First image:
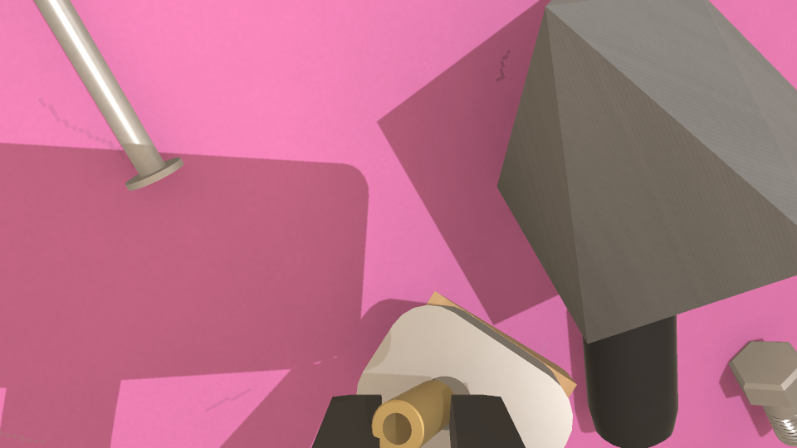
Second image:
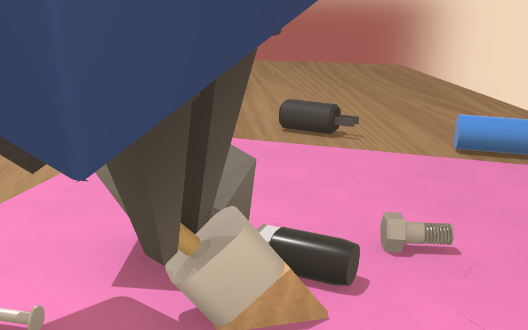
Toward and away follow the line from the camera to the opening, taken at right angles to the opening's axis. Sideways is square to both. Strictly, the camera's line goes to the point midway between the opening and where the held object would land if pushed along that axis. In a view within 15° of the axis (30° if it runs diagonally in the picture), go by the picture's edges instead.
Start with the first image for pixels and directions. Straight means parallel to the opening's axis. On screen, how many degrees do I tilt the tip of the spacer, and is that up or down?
2.2°, down
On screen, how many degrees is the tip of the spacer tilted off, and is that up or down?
2.2°, up
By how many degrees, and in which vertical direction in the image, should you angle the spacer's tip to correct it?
2.2° down
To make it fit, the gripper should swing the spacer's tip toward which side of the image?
Left
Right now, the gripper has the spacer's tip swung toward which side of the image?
Right
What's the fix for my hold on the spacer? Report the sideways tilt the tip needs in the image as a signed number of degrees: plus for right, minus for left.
-9.1°
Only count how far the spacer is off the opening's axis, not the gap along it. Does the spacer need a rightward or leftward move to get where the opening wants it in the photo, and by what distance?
Rightward, 1.4 mm
